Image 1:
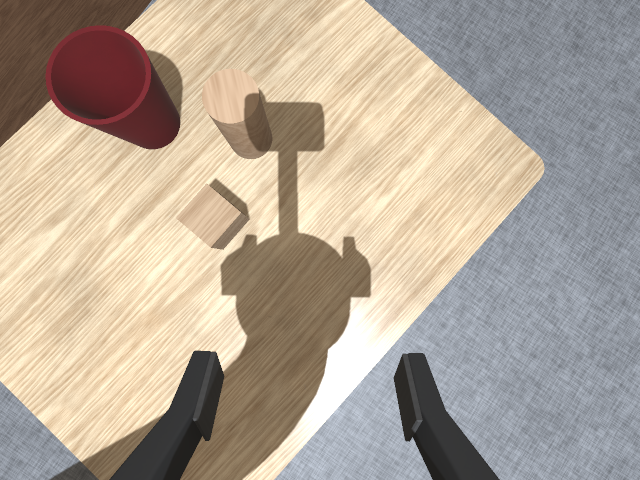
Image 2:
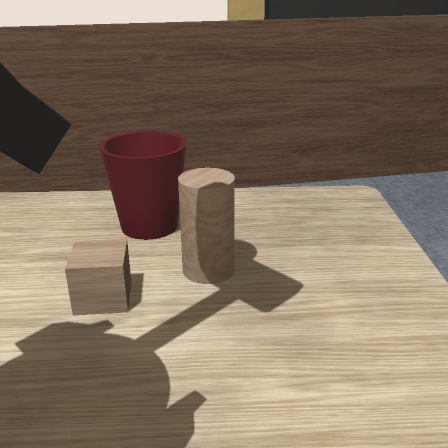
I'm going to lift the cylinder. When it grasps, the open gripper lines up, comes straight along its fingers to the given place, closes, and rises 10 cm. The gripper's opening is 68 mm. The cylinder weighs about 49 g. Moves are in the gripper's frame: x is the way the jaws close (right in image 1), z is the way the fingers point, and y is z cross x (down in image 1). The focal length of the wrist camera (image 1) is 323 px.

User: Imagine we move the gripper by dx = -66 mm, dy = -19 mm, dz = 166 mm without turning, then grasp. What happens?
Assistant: It slips out as the fingers close.
